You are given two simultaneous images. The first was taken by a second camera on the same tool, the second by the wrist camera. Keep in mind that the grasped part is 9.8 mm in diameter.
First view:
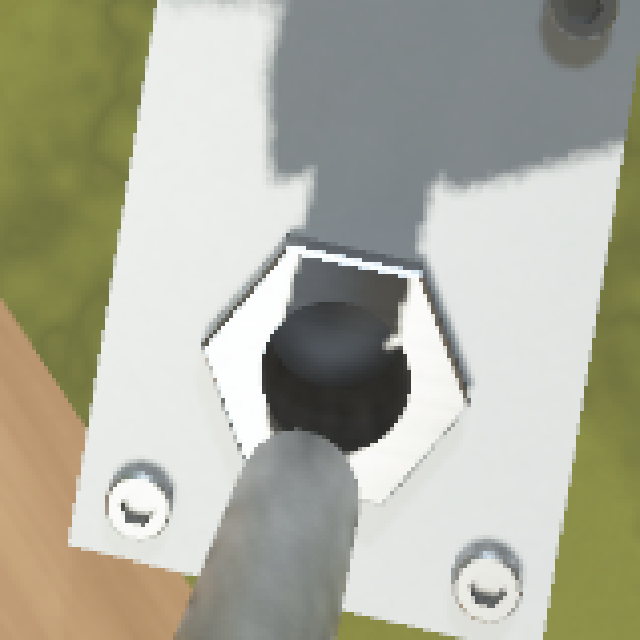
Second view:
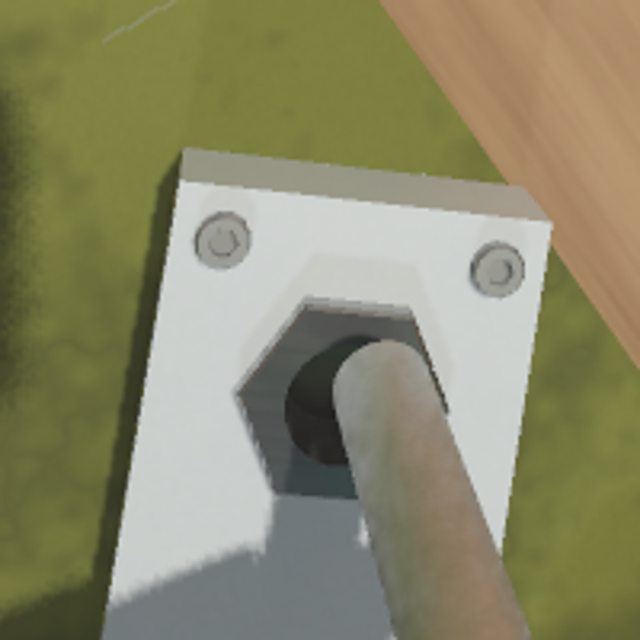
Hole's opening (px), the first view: (334, 376)
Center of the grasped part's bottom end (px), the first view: (299, 495)
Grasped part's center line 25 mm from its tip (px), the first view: (262, 623)
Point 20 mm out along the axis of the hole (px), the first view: (333, 500)
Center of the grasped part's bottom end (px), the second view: (381, 386)
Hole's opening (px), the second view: (345, 405)
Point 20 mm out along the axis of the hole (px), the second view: (364, 498)
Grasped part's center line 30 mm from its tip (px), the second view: (450, 602)
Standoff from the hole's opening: 9.1 mm
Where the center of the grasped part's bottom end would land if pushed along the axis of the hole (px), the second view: (371, 351)
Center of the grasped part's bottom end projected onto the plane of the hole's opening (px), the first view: (301, 440)
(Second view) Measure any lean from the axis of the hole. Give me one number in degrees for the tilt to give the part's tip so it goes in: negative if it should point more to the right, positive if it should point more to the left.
-2°
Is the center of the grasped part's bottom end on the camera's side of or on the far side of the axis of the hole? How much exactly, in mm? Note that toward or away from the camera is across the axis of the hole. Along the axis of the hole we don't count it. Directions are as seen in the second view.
Camera's side, 4.7 mm
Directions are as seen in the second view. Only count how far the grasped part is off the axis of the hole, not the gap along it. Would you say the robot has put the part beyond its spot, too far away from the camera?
No
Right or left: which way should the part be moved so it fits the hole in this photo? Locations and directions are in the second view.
left
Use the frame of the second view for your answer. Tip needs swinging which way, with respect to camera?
Away from the camera.
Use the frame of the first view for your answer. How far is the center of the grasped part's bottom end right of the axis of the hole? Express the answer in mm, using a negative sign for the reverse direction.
-2.6
